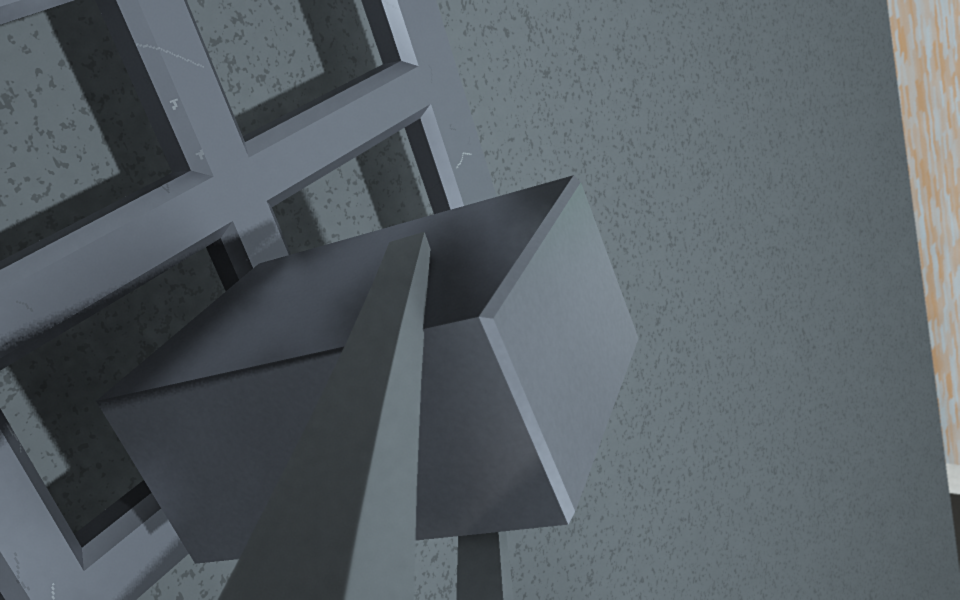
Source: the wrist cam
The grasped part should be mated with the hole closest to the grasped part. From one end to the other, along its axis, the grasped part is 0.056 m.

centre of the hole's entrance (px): (163, 384)
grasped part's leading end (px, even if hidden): (224, 401)
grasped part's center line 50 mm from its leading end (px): (535, 338)
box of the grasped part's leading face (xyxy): [99, 272, 319, 554]
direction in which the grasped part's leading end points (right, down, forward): [-0.87, 0.20, 0.44]
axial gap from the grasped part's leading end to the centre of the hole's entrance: 0.97 cm
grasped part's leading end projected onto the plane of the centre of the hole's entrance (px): (185, 396)
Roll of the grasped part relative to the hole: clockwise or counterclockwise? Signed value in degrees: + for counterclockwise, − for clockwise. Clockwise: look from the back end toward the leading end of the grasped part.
0
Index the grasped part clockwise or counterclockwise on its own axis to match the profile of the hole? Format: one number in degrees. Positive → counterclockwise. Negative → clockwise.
0
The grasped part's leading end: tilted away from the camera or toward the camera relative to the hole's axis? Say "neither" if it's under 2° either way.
toward
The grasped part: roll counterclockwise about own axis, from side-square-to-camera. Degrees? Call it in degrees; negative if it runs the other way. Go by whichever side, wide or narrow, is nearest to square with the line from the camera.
25
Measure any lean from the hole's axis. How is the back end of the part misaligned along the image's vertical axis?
Tilted up
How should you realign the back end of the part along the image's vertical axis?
Tilt it down
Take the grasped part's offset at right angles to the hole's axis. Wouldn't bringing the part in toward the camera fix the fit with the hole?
Yes
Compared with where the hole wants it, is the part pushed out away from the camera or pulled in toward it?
Pushed out
